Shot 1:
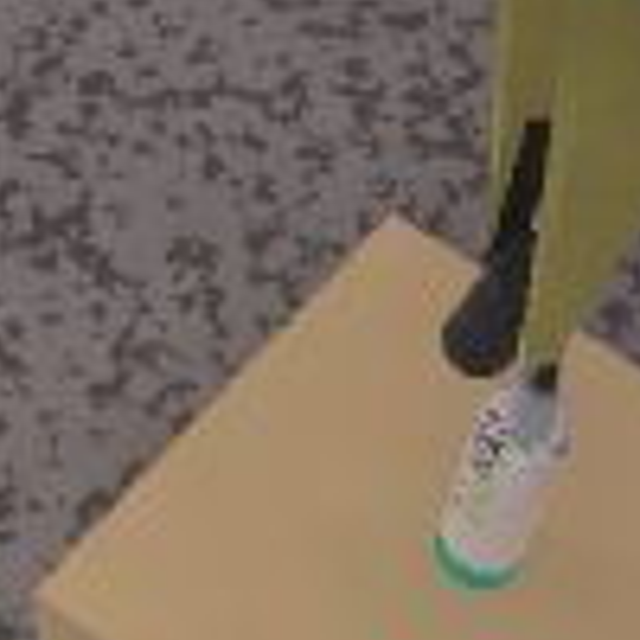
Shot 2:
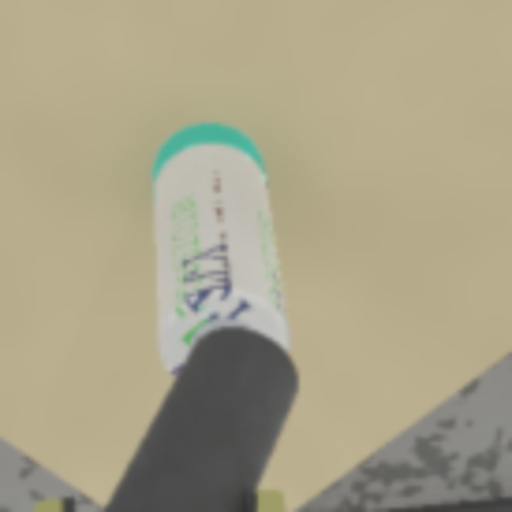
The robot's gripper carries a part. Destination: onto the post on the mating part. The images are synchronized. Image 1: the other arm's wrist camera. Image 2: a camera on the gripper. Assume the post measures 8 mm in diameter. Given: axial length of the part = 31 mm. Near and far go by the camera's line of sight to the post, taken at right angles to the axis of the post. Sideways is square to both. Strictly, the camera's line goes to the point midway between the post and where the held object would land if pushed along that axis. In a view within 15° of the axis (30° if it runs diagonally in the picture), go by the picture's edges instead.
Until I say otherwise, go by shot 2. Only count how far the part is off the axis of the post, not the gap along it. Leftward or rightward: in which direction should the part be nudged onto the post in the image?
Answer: Leftward
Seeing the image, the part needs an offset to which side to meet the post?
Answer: The left
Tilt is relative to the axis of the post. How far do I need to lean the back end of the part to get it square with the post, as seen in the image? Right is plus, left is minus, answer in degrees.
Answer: 19.4°
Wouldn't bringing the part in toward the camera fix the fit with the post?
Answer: No
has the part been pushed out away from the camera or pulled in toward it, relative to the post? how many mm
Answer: pulled in toward the camera, 12.4 mm
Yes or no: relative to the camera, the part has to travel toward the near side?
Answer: No
